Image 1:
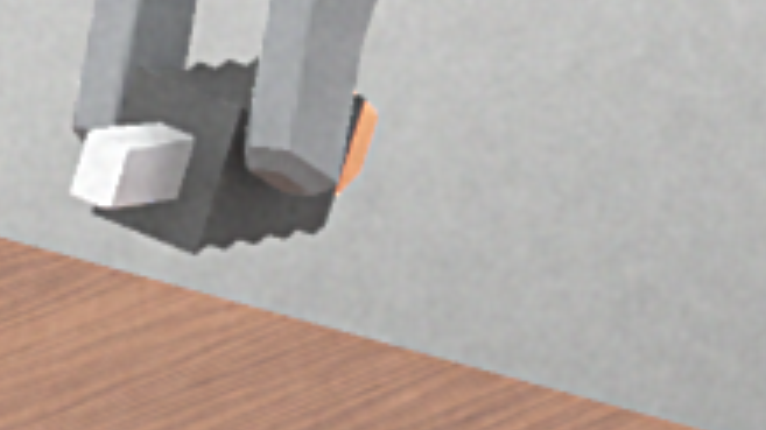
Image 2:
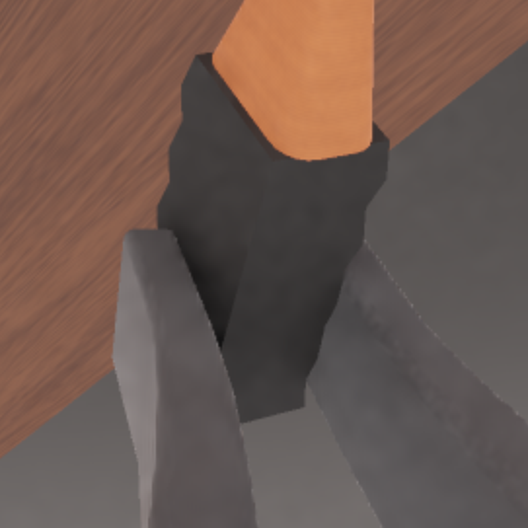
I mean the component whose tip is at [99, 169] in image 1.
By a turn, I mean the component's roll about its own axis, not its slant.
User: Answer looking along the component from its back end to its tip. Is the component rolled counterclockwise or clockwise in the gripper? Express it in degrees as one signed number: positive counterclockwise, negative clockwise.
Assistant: 15

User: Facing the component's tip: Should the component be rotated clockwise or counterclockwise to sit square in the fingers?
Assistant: counterclockwise

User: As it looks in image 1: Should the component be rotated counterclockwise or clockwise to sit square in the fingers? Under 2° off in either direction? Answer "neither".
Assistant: counterclockwise

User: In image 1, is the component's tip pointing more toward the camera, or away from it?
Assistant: toward

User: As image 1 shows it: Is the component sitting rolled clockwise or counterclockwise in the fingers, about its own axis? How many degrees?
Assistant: 15° clockwise
